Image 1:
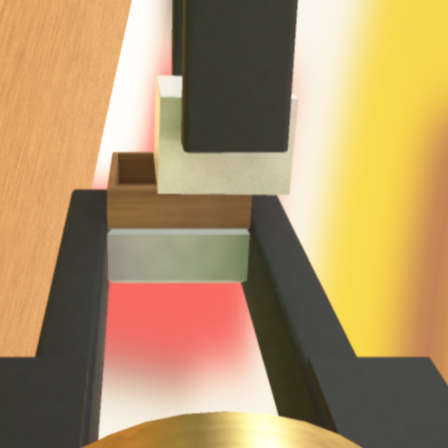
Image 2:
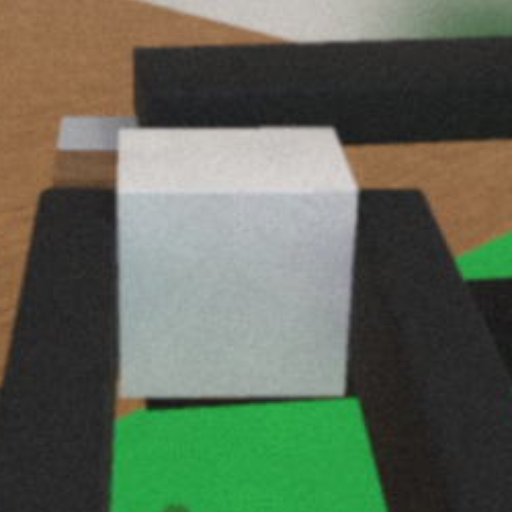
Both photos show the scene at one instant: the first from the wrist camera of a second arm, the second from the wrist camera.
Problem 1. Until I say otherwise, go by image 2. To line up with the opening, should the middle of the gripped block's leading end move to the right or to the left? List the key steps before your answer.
Leading end at (224, 225), opening at (171, 282)
Gap along the axis ≈ 0.5 mm
Pushed straight in, it lands at (223, 223)
Its miss has a component of 56.7 px to the right
Scale that way ≈ 6.22 px/mm
Offset = 56.7 / 6.22 = 9.1 mm
Answer: Left
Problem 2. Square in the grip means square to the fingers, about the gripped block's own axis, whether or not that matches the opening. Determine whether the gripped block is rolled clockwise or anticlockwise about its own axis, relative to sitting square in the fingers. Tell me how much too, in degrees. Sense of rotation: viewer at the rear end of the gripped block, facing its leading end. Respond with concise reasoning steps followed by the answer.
Across its leading end, its midline runs from (120, 225) to (327, 224)
Square in the fingers, that would run from (120, 225) to (327, 224)
So it's rolled about 0°
Answer: 0°
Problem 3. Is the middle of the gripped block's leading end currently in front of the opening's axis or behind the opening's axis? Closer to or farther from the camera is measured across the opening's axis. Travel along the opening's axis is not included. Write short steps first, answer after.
Image 2: leading end at (224, 225), opening at (171, 282)
Image 1: leading end at (215, 174), opening at (175, 168)
Let g be the gap along the axis, d the offset away from image 2's camera, and s the offset to the right in image 2
s ≈ 9.1 mm
In image 2 it looks -8.8 mm out along the axis: 0.47 g + 0.88 d - 0.04 s = -8.8
In image 1 it looks -1.6 mm out along the axis: 0.96 g - 0.04 d - 0.28 s = -1.6
Solving: g = 0.6 mm, d = -9.9 mm
Answer: In front
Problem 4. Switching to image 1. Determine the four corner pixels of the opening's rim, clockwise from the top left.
(118, 153), (225, 153), (243, 186), (114, 186)
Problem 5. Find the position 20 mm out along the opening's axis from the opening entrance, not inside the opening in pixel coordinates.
(176, 99)
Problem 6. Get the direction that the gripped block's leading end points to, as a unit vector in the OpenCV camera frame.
[-0.01, 0.95, 0.31]
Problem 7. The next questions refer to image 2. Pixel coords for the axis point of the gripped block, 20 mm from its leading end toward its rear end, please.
(232, 283)
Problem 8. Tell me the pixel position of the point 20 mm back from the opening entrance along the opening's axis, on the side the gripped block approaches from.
(173, 346)
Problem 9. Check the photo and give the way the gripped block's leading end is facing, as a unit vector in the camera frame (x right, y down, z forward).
[-0.03, -0.39, 0.92]
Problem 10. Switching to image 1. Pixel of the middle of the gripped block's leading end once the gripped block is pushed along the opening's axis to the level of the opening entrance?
(215, 176)
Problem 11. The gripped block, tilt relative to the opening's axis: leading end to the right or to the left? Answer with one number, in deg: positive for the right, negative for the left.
-1
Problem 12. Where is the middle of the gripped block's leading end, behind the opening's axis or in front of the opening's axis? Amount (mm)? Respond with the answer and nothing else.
In front, 7.2 mm
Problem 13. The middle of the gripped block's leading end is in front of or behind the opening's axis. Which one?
In front
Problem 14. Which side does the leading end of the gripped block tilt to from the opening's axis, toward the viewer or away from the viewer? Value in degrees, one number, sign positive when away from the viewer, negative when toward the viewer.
0
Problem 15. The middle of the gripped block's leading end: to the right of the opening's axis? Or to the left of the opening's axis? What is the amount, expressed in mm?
Right, 11.4 mm
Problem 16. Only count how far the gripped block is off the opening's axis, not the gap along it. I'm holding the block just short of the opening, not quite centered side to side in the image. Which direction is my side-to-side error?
Rightward.
